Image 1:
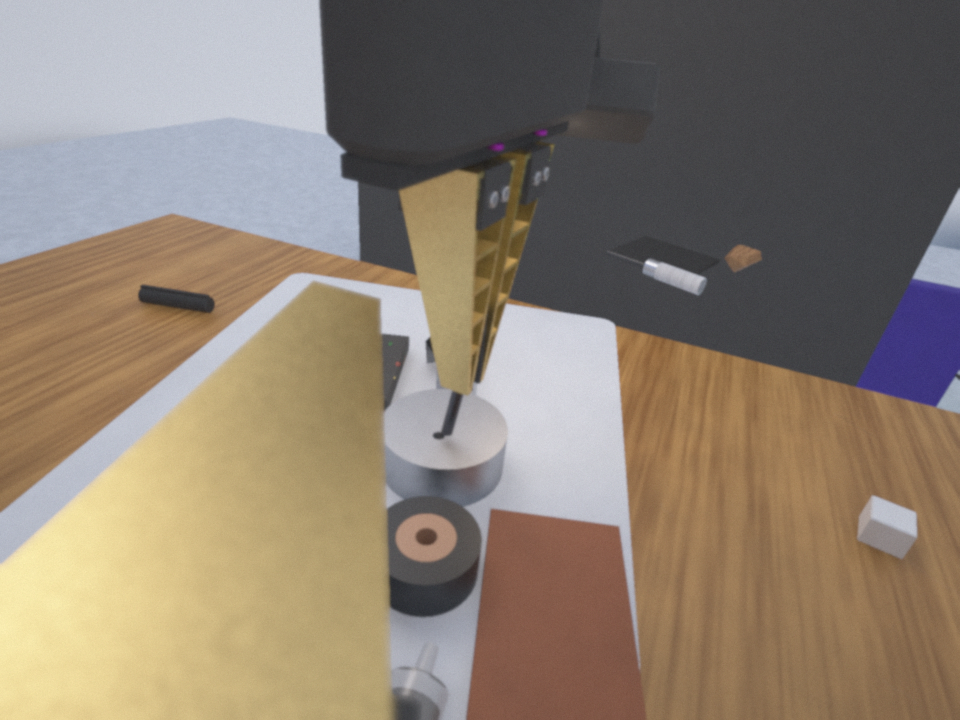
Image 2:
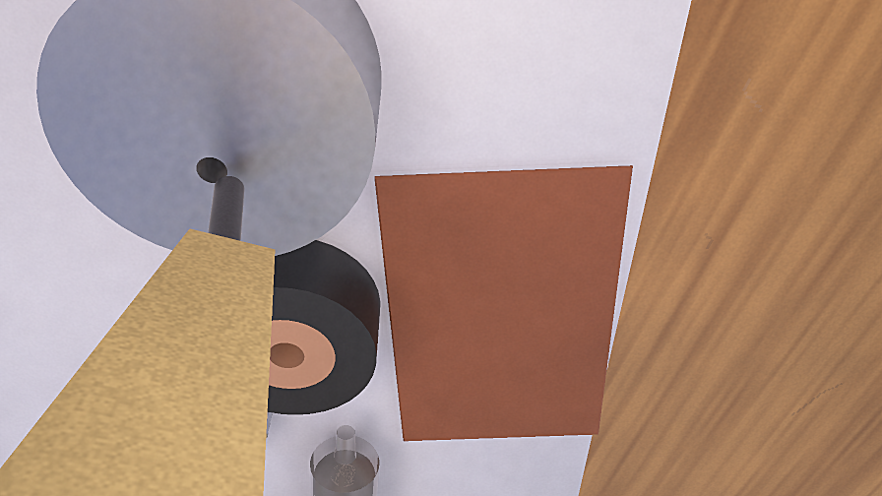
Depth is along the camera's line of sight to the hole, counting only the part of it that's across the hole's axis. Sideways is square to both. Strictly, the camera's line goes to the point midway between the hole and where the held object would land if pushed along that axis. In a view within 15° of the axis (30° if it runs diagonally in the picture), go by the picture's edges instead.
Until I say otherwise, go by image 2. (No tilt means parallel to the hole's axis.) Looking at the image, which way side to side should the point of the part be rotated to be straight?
Right
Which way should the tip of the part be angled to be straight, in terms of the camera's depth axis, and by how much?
Toward the camera, 7°
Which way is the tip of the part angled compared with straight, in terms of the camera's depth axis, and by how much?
Away from the camera, 7°
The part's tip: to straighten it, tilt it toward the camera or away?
Toward, by 7°.
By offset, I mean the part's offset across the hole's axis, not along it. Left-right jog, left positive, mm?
3.8 mm
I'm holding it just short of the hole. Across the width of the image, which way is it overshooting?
To the right.
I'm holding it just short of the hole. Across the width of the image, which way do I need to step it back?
To the left.
